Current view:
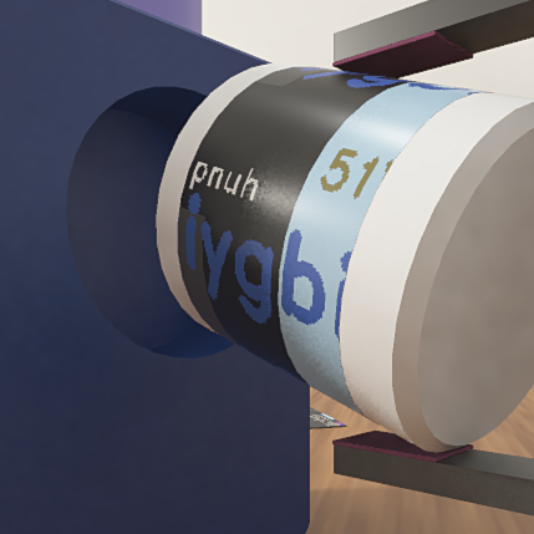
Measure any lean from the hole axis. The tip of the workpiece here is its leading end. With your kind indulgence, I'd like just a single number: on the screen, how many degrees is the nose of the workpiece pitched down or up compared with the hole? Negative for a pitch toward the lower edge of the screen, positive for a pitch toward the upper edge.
+19°
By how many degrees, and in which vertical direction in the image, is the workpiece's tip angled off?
19° up
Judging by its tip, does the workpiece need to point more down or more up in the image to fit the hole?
down
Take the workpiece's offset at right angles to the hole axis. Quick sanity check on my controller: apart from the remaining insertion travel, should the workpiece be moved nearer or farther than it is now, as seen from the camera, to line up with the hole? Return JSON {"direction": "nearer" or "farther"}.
{"direction": "farther"}
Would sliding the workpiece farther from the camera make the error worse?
No
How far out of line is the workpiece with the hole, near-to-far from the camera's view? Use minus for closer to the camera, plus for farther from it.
-1.4 mm
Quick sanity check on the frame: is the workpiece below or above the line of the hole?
Above
